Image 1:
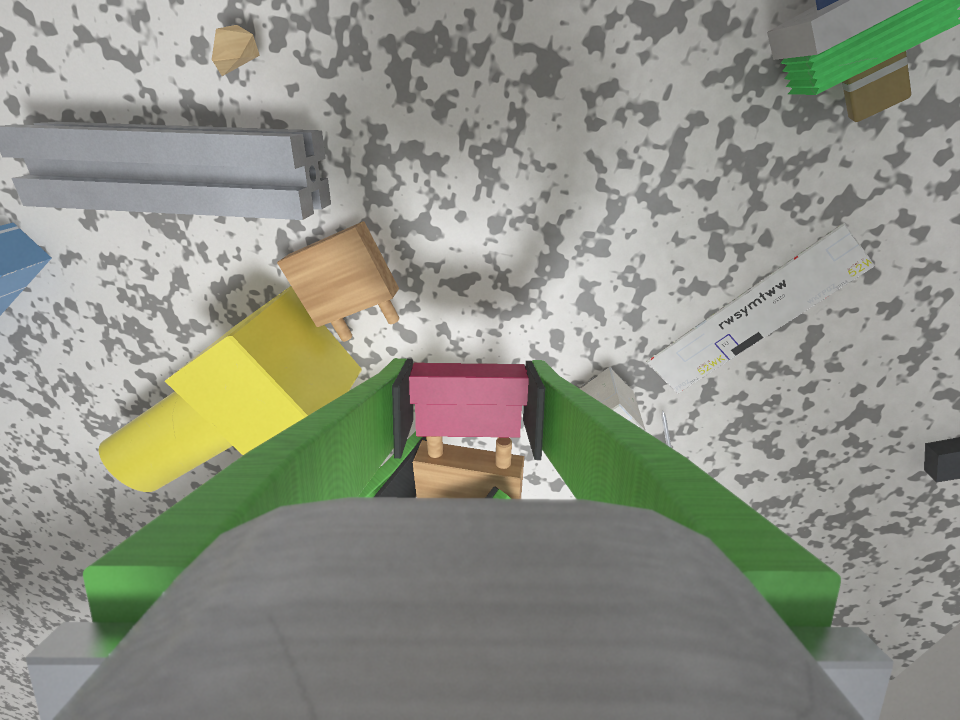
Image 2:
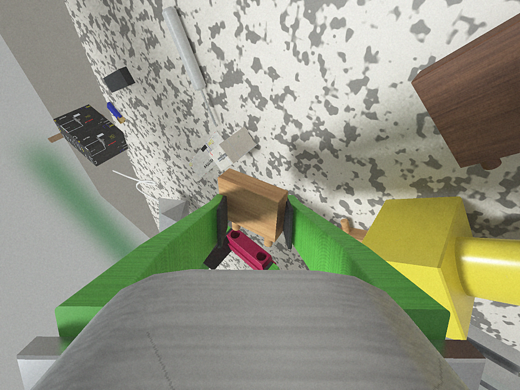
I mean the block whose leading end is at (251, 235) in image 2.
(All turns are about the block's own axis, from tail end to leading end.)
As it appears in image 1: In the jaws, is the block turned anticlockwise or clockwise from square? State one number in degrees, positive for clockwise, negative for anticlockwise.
-32
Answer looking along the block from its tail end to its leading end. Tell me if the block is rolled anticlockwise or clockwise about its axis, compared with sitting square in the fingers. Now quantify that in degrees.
32 degrees clockwise
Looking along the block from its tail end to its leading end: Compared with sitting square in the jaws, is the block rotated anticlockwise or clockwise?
Clockwise
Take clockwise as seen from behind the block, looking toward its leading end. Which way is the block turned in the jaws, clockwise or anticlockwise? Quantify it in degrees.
32 degrees clockwise
